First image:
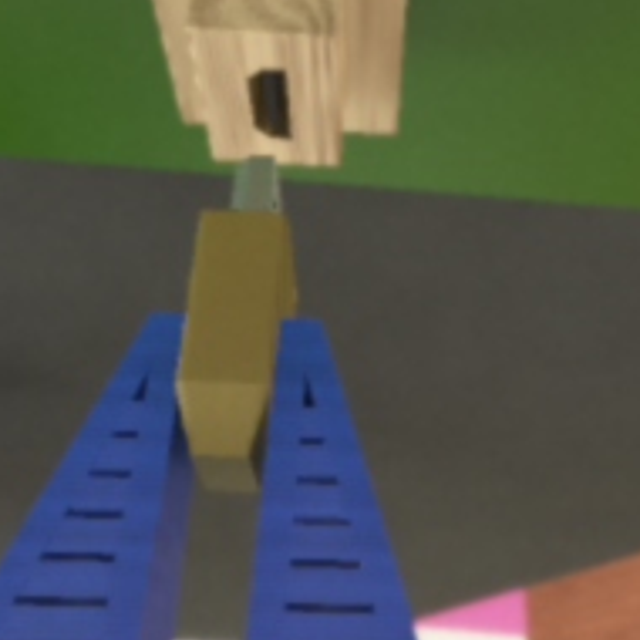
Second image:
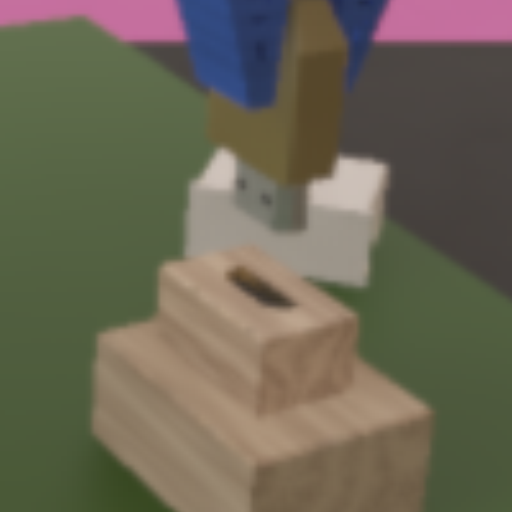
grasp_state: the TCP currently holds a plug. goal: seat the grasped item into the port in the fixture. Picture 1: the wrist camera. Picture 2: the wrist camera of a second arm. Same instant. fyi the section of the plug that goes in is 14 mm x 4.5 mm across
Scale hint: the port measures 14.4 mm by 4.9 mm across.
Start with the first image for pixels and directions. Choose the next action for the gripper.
It's lined up and straight, so guide it straight in.
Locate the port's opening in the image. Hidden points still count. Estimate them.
(269, 105)
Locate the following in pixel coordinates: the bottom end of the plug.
(260, 186)
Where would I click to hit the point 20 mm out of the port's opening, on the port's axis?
(253, 246)
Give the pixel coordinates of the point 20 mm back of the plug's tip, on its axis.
(242, 341)
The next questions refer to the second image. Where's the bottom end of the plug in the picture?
(264, 215)
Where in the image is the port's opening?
(257, 288)
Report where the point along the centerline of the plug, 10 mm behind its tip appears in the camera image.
(269, 152)
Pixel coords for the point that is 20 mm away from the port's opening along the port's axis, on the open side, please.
(268, 164)
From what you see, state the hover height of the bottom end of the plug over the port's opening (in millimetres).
11.9
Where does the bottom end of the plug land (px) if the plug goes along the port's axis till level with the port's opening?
(257, 288)
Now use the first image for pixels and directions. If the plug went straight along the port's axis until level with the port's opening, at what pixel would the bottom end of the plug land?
(269, 105)
